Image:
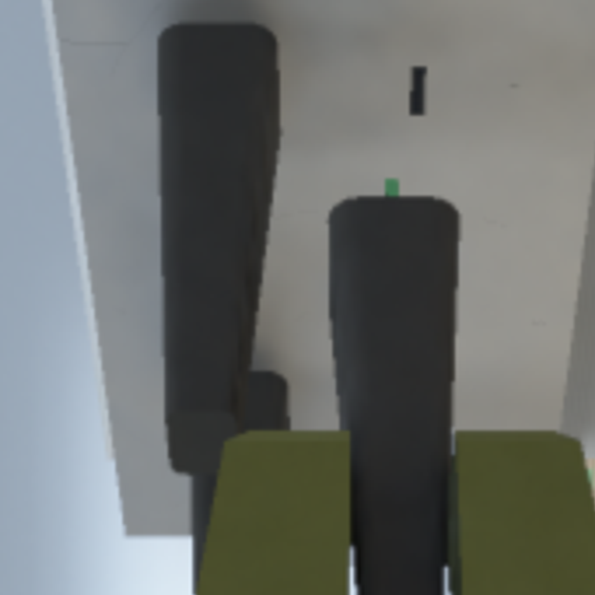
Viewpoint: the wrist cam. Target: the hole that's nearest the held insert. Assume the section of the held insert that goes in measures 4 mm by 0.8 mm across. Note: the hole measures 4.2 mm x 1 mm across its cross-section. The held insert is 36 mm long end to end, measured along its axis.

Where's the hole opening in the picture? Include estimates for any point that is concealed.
[417, 91]
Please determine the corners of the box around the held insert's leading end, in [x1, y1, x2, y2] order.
[384, 177, 398, 225]
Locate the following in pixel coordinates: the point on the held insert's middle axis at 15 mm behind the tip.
[396, 382]
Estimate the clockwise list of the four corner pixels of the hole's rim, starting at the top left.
[411, 65], [426, 65], [424, 115], [409, 115]
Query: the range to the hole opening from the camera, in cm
13.6 cm
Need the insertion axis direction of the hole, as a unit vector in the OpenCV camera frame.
[-0.01, -0.78, 0.62]
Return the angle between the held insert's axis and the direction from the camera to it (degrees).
43
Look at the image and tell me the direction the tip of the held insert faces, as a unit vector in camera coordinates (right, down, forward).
[-0.01, -0.78, 0.62]
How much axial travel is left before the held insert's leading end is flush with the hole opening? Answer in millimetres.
11.0 mm
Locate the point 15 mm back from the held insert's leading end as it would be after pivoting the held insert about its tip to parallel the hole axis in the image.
[396, 382]
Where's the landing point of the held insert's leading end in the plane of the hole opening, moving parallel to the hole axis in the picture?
[388, 85]
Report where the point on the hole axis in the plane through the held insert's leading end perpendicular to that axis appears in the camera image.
[422, 207]
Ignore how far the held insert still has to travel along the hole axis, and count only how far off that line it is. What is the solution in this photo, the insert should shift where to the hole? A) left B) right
B
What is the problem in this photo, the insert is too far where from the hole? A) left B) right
A
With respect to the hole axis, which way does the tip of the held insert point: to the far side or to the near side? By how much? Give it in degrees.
0°
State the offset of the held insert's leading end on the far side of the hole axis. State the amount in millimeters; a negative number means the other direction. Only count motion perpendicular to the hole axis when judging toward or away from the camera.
-0.6
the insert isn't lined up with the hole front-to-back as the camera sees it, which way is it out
forward, toward the camera
